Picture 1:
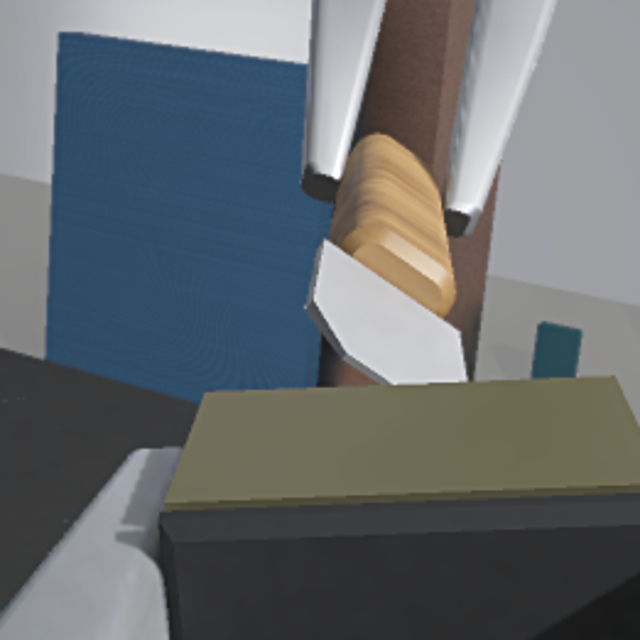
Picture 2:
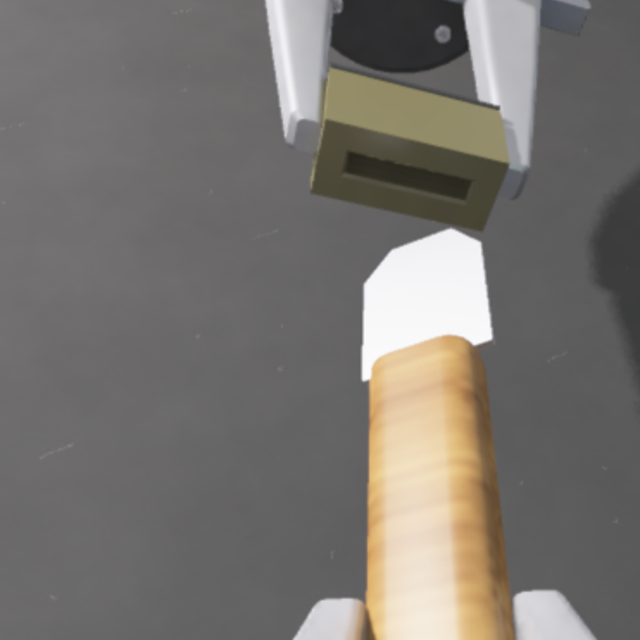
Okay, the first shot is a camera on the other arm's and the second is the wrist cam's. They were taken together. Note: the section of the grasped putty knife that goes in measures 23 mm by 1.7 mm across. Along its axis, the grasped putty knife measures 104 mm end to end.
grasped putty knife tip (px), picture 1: [389, 385]
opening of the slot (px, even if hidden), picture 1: [413, 466]
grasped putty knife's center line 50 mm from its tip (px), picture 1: [389, 256]
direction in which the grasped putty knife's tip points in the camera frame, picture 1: [0.00, 0.28, -0.96]
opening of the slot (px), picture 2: [408, 178]
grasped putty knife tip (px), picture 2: [421, 241]
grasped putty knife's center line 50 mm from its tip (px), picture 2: [431, 437]
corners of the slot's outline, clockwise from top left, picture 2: [349, 153], [472, 182], [465, 202], [344, 174]
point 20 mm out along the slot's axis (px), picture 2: [410, 236]
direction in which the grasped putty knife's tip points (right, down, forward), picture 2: [-0.01, -0.77, 0.64]
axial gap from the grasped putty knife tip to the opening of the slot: 20 mm
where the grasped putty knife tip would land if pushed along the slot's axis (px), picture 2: [419, 182]
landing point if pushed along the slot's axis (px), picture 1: [389, 470]
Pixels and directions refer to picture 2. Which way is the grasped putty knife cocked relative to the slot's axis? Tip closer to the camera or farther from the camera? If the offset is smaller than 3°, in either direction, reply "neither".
neither
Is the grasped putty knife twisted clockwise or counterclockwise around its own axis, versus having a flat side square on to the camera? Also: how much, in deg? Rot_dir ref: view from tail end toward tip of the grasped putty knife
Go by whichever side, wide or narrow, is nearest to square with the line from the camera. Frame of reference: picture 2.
counterclockwise, 20°
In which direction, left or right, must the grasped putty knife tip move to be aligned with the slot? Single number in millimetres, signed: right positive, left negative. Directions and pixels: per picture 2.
-2
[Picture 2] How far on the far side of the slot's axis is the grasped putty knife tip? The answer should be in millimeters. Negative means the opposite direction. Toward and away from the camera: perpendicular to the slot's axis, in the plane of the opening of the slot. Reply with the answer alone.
+1
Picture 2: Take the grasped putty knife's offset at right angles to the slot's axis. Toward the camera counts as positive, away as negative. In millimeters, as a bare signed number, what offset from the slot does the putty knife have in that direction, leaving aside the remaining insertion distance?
-1
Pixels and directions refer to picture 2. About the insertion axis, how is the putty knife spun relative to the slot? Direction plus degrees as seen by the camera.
CCW 38°
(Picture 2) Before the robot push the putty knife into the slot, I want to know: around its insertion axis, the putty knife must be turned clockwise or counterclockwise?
Clockwise
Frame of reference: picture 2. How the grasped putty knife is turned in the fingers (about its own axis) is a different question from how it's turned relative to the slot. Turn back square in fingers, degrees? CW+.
+20°
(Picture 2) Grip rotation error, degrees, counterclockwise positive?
+20°
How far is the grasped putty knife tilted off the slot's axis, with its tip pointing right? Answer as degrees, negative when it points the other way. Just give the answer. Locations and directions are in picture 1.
0
